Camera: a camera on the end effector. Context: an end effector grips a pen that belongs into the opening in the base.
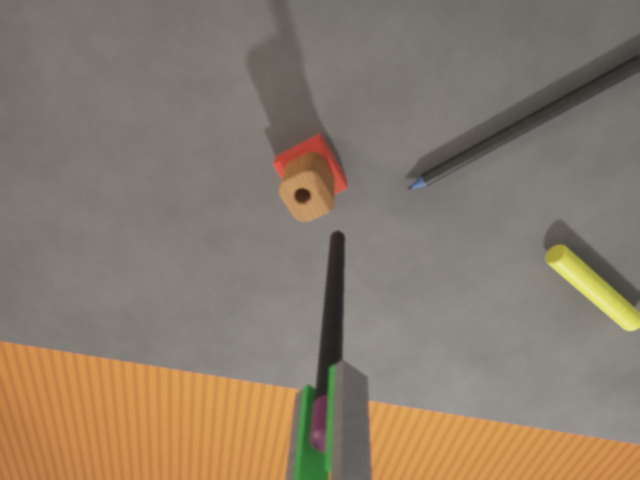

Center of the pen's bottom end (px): (338, 230)
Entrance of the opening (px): (302, 196)
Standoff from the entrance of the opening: 3 mm
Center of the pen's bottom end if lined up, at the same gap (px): (302, 198)
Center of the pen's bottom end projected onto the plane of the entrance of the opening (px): (338, 228)
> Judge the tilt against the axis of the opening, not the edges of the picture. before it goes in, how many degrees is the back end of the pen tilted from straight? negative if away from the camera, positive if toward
+9°
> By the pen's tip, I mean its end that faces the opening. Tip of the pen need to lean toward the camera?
Yes
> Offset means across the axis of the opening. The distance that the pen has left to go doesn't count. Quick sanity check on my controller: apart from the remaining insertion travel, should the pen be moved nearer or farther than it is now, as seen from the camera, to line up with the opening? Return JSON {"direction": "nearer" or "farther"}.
{"direction": "nearer"}
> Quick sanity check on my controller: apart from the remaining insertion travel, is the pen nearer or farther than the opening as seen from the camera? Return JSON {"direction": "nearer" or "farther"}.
{"direction": "farther"}
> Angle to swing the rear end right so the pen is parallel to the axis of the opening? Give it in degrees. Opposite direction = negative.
+1
